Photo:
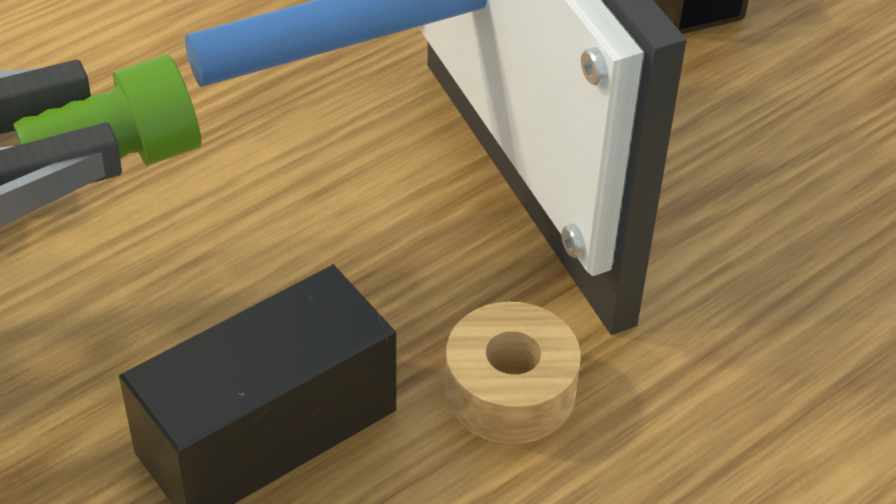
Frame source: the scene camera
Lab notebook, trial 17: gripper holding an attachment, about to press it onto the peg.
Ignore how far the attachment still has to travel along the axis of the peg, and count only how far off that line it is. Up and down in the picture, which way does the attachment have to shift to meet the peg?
Up

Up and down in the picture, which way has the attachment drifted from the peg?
Down

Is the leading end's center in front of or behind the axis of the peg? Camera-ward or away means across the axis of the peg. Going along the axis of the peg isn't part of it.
behind

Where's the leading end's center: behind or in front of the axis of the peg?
behind

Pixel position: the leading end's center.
[184, 100]

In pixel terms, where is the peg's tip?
[193, 60]

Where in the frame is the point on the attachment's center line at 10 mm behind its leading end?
[134, 117]

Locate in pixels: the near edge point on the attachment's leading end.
[191, 99]

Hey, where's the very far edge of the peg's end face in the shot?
[189, 62]

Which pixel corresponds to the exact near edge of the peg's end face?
[198, 59]

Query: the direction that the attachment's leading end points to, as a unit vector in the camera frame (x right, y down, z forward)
[0.90, -0.34, 0.26]

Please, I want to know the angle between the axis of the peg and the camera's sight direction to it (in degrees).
79 degrees

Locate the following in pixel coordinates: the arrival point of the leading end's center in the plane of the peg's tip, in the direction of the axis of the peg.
[200, 96]

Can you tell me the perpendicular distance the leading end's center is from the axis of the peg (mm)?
7.6 mm
